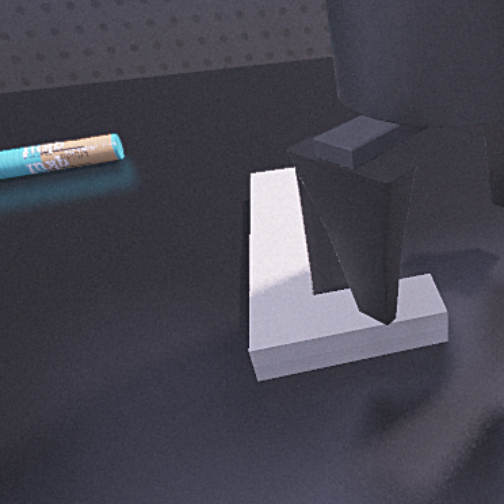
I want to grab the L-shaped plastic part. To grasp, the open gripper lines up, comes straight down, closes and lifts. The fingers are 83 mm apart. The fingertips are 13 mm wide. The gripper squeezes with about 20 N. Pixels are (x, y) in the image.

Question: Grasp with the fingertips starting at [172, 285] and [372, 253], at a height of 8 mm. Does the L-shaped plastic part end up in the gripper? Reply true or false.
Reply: true
